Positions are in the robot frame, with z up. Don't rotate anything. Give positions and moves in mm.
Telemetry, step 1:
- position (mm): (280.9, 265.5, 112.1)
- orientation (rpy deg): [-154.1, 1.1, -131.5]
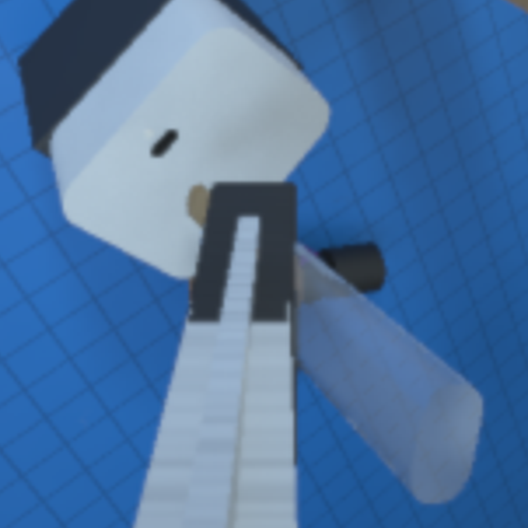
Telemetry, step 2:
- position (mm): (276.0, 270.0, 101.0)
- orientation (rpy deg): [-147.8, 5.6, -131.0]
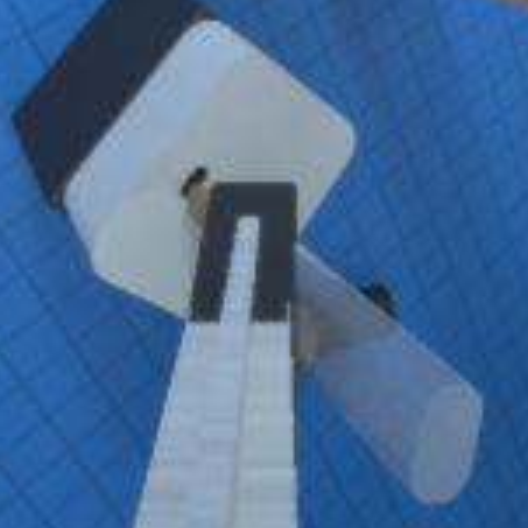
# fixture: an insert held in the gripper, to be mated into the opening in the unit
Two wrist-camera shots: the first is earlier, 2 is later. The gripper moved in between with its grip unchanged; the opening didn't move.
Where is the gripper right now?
(276.0, 270.0, 101.0)
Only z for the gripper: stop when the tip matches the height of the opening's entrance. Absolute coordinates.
(276.0, 270.0, 99.7)
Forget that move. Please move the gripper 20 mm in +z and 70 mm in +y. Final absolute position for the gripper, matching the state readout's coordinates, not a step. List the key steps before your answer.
Now at (276.0, 270.0, 101.0)
Move by (0.0, 70.0, 20.0)
x: 276.0 + 0.0 = 276.0
y: 270.0 + 70.0 = 340.0
z: 101.0 + 20.0 = 121.0
Answer: (276.0, 340.0, 121.0)
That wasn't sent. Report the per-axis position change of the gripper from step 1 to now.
(-4.9, 4.5, -11.1)
